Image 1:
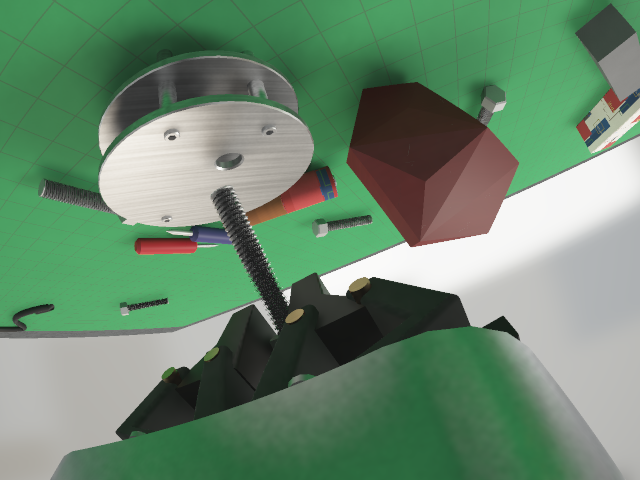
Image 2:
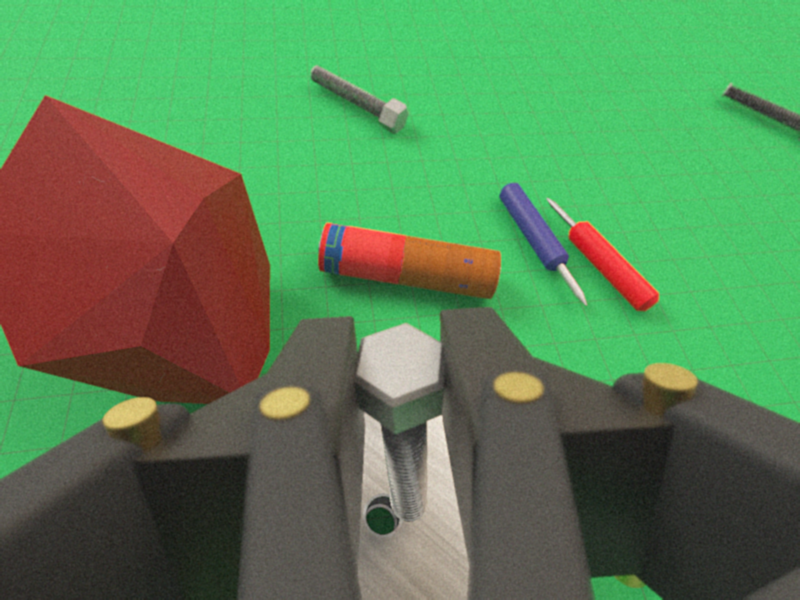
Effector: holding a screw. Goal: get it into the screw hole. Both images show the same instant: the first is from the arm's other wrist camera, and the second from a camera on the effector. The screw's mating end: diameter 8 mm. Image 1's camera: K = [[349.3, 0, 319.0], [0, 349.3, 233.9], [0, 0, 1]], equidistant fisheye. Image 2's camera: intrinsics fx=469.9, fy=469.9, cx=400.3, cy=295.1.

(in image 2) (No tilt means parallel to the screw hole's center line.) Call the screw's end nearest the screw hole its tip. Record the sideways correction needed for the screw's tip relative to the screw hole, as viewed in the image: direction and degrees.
Left, 7.2°

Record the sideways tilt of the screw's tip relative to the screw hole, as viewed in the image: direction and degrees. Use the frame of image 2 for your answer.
Right, 7.2°

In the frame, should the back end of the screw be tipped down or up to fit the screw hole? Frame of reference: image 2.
down

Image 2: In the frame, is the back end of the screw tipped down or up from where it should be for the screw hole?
up

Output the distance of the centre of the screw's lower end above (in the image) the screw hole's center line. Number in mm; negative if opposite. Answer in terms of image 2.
1

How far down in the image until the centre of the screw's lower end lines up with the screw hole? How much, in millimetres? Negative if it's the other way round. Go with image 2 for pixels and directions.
1

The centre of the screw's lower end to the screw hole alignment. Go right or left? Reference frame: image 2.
Left

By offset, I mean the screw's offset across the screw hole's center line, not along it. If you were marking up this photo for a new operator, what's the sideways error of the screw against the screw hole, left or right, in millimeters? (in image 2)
Right, 5 mm
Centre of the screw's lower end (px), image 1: [221, 191]
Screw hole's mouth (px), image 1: [229, 161]
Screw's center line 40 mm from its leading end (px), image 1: [281, 313]
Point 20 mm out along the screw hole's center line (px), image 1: [244, 221]
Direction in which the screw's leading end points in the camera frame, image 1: [-0.46, -0.88, 0.09]
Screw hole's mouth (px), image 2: [383, 514]
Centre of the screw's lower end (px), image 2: [409, 503]
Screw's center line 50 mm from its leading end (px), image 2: [400, 372]
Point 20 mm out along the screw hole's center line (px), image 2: [389, 501]
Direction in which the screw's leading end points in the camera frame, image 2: [0.04, 0.69, 0.72]
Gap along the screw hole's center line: 7 mm
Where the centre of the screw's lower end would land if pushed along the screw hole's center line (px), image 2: [405, 508]
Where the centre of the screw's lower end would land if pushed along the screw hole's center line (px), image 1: [216, 170]

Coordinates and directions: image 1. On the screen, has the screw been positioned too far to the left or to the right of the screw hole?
It has been positioned too far to the left.
